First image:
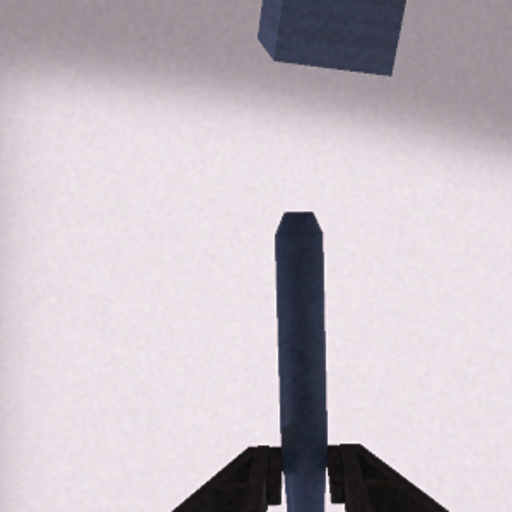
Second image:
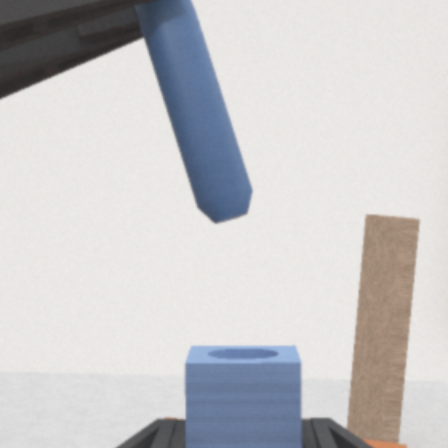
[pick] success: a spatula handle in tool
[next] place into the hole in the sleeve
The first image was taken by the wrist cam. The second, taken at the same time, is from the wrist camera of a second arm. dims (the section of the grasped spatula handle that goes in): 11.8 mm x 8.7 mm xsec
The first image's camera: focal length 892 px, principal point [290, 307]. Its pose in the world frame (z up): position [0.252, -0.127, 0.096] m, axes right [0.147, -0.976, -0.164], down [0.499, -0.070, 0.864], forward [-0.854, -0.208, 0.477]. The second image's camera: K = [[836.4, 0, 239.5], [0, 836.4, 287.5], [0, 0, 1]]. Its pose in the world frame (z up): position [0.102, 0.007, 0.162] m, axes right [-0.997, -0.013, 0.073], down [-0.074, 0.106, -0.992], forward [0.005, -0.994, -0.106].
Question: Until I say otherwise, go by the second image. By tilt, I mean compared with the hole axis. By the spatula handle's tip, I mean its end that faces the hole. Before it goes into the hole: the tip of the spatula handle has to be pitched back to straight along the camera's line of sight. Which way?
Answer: Away from the lens
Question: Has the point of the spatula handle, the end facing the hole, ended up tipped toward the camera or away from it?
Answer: Toward the camera
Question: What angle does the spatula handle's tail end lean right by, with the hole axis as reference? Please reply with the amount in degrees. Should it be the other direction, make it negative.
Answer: -17
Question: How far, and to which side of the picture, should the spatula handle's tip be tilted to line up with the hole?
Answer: 17° to the left
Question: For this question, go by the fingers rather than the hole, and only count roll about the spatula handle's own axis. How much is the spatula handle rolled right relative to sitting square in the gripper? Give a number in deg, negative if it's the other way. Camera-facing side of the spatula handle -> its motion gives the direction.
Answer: 3
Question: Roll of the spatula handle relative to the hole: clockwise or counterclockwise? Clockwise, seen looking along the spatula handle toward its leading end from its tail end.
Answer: counterclockwise
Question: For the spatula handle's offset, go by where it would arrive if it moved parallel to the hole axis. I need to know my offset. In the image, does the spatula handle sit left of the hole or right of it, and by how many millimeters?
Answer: Left of it, 2.3 mm
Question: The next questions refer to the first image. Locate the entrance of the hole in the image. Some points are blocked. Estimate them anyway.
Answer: [320, 56]
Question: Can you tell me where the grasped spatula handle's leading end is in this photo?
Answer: [298, 212]
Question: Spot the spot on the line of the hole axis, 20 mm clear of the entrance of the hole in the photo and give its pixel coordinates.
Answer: [302, 169]
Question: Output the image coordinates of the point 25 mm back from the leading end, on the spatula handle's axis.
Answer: [302, 347]
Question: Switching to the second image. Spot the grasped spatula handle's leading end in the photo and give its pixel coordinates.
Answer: [231, 218]
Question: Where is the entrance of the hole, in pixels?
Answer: [243, 353]
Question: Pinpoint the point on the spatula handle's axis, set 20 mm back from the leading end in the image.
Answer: [201, 123]
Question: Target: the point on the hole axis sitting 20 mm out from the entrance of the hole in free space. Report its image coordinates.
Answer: [242, 255]
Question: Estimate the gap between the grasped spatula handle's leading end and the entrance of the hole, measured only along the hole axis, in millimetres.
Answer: 27.3
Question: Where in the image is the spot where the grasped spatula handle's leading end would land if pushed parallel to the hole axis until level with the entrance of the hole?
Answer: [232, 353]
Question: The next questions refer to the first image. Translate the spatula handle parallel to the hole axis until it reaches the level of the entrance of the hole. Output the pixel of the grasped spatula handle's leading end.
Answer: [323, 58]
